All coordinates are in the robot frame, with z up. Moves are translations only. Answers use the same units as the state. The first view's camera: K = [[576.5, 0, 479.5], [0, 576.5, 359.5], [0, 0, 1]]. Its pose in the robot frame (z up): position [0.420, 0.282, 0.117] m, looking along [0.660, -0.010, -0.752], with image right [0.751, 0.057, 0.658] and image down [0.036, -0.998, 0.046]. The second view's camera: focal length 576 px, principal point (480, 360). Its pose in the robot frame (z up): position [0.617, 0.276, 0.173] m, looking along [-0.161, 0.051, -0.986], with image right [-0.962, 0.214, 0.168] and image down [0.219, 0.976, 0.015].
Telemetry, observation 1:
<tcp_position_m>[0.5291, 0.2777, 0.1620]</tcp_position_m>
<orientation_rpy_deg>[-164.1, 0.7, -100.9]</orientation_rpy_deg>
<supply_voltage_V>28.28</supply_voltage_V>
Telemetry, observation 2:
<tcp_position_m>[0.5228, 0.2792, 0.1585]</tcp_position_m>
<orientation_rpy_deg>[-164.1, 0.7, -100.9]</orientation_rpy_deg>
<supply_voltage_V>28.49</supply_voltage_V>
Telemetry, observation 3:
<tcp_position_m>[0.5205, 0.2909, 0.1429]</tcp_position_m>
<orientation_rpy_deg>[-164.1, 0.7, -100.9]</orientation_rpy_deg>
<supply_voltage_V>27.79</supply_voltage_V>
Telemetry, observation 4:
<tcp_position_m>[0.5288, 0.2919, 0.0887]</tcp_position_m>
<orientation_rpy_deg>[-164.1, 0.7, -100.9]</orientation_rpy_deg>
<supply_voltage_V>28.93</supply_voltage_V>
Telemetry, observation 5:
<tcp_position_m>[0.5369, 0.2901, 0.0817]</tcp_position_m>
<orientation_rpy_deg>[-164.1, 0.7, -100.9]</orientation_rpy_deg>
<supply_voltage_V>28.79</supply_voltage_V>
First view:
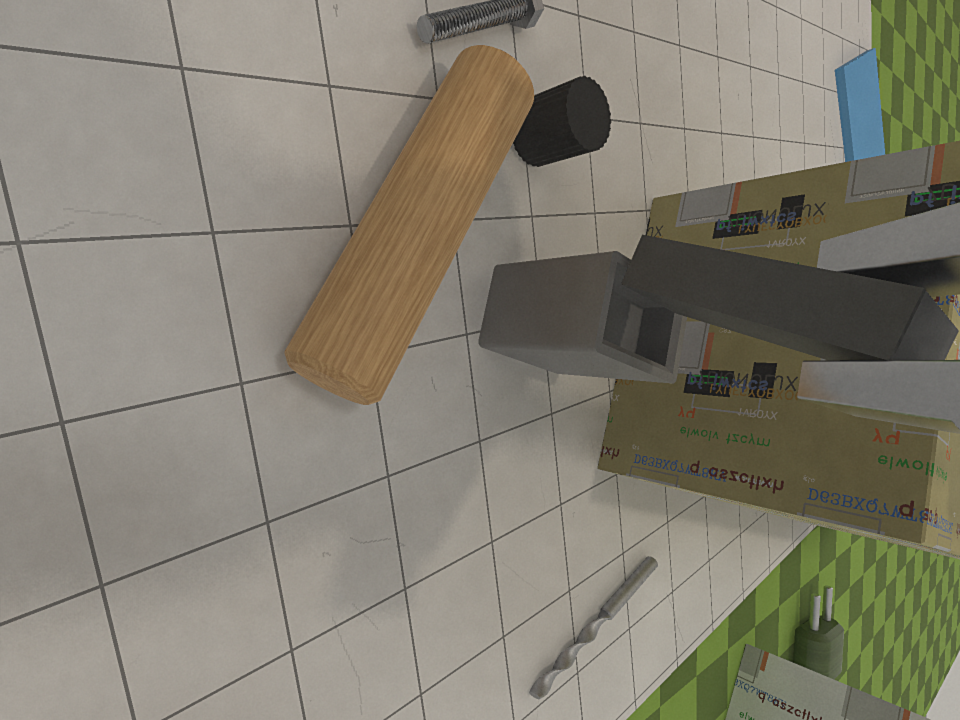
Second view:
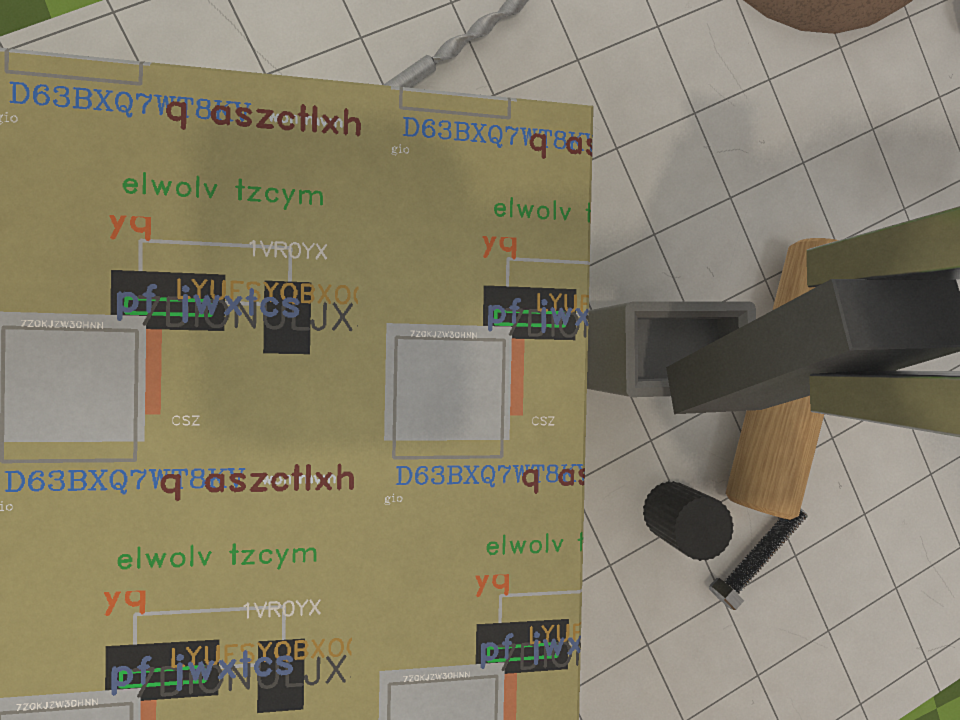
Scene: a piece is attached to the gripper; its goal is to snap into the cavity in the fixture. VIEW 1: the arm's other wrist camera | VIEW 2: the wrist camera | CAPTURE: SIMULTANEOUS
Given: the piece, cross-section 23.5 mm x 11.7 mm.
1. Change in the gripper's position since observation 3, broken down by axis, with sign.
[0.0164, -0.0008, -0.0612]
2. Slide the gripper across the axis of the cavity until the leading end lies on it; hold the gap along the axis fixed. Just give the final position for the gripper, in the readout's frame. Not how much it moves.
[0.5383, 0.2796, 0.0817]
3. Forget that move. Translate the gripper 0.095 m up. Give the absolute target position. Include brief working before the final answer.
Now at [0.5369, 0.2901, 0.0817]
Move by [0.0000, 0.0000, 0.0950]
x: 0.5369 + 0.0000 = 0.5369
y: 0.2901 + 0.0000 = 0.2901
z: 0.0817 + 0.0950 = 0.1767
Answer: [0.5369, 0.2901, 0.1767]
